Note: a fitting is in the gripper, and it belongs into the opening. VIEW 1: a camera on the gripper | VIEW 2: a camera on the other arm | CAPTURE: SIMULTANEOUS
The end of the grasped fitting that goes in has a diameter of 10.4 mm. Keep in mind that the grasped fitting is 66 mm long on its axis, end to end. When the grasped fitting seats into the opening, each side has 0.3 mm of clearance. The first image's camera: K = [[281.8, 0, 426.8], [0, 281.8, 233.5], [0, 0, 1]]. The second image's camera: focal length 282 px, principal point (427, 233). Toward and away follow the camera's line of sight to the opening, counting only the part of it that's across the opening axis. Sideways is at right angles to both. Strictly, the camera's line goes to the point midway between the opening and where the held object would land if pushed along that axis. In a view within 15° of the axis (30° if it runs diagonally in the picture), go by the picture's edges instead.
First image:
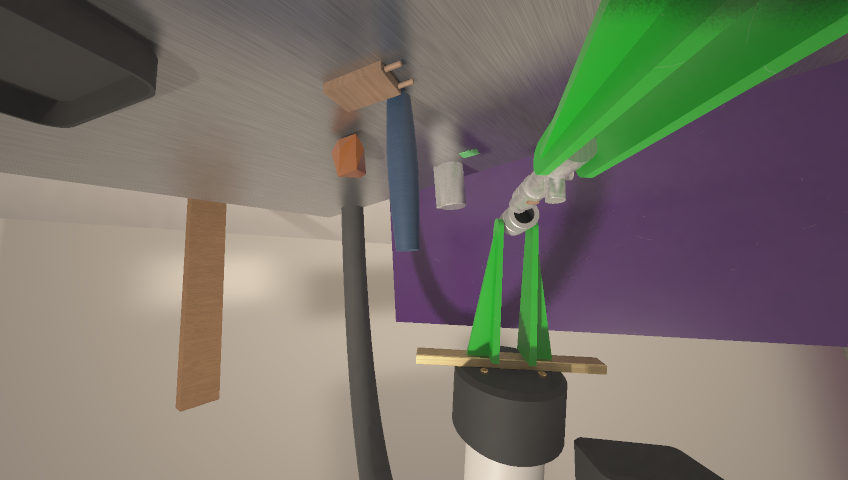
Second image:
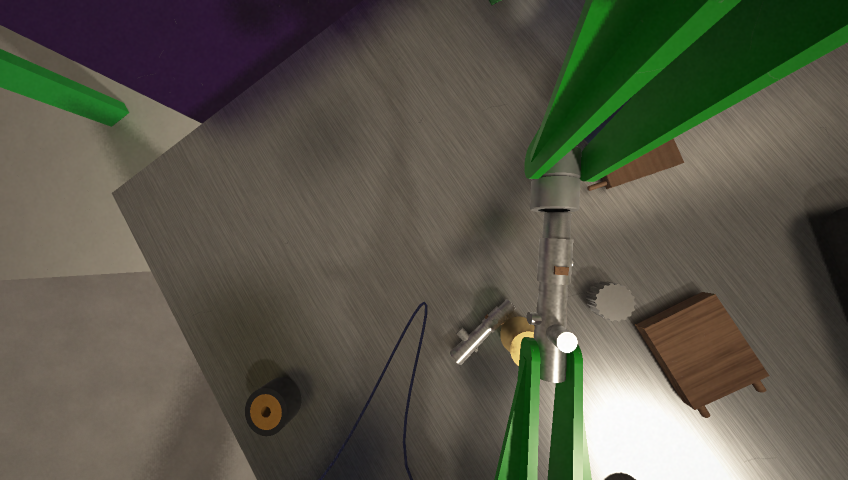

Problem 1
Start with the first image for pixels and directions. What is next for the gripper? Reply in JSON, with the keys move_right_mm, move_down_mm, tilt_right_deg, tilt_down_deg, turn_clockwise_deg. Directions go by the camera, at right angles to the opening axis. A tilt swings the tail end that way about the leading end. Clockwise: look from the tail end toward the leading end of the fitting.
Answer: {"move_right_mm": 3.4, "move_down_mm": 5.0, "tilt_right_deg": 0, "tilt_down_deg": 2, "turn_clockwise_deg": 0}
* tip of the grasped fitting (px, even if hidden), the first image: (517, 204)
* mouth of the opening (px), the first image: (524, 213)
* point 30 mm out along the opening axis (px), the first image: (545, 197)
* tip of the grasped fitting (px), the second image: (557, 213)
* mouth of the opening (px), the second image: (553, 210)
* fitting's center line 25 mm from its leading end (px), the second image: (553, 273)
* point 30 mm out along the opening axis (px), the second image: (550, 287)
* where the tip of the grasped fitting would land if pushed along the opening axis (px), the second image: (557, 212)
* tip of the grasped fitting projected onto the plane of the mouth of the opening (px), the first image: (517, 205)
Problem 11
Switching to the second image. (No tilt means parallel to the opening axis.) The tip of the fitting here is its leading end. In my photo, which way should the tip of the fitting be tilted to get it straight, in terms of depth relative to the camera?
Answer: Away from the camera
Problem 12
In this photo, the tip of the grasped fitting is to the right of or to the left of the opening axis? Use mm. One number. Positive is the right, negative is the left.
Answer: 1.4
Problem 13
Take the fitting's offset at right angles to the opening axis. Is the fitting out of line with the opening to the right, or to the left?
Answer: right
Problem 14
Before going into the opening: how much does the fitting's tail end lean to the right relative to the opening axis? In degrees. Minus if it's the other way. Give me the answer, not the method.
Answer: -1.2
